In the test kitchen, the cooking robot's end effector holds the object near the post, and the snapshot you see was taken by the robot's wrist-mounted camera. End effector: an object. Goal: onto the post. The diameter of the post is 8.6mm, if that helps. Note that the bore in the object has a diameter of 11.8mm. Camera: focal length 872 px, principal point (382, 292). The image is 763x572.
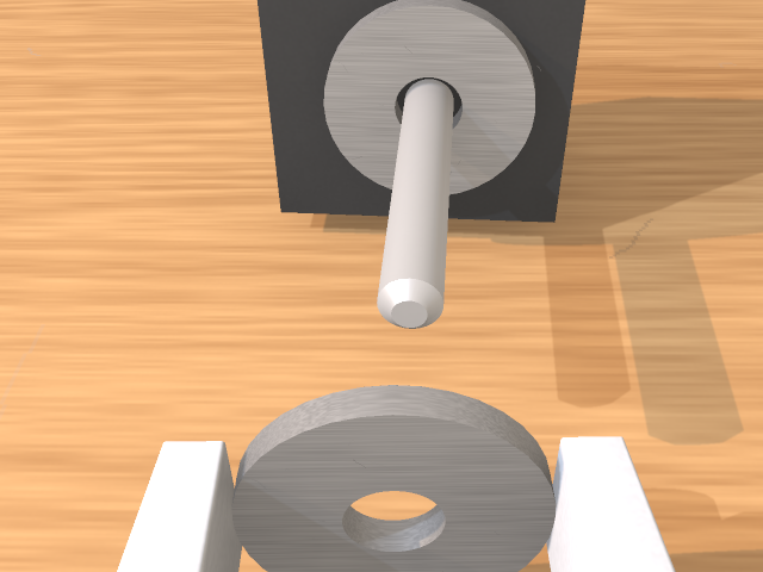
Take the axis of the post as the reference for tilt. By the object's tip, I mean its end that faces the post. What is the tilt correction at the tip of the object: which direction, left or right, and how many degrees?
Right, 5°
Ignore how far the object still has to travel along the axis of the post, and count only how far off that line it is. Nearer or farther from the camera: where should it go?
nearer
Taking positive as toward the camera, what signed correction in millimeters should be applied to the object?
+10.4 mm
